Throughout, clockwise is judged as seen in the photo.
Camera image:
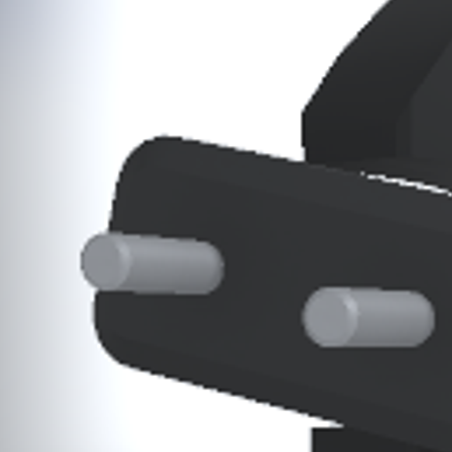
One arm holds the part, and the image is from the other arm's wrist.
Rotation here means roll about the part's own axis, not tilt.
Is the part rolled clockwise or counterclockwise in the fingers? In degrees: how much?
15° clockwise
